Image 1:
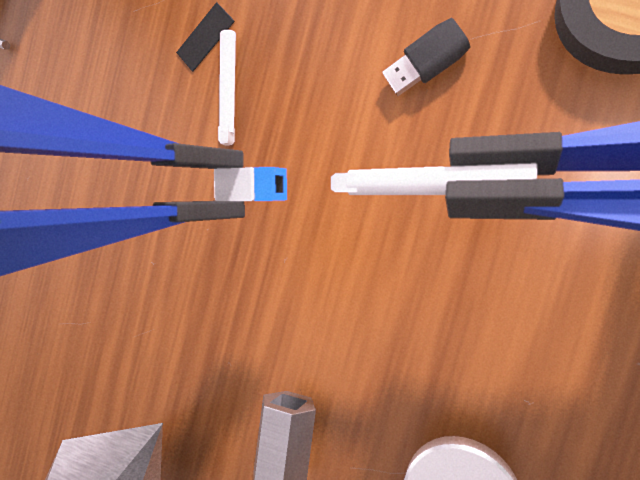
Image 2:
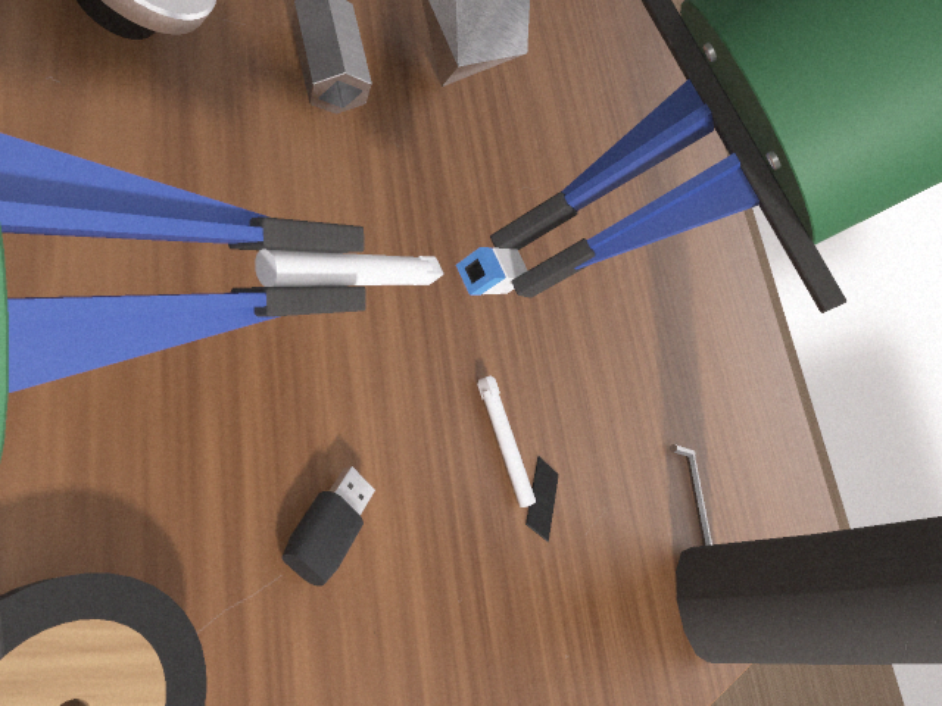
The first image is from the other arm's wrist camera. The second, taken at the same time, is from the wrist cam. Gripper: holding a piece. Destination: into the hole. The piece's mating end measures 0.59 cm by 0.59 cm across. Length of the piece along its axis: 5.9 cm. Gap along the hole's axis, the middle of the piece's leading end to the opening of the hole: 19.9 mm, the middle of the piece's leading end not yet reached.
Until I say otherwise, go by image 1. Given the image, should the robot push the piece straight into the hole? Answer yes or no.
Yes. It's lined up and straight, so push it straight in.
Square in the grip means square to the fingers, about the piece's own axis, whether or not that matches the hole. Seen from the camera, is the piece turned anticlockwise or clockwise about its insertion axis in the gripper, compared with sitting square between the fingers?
Anticlockwise
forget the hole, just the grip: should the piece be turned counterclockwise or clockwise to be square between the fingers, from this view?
clockwise
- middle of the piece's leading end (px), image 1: x=333, y=183
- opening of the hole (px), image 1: x=279, y=184
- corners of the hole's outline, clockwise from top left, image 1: x=275, y=174, x=283, y=175, x=283, y=193, x=275, y=193
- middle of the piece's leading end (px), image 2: x=436, y=270
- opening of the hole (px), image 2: x=474, y=271
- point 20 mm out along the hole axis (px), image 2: x=435, y=270
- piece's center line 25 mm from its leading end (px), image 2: x=376, y=270
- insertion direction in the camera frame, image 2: [0.58, -0.10, 0.81]
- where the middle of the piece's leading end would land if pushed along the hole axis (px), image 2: x=475, y=271
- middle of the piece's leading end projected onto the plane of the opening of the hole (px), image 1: x=279, y=184
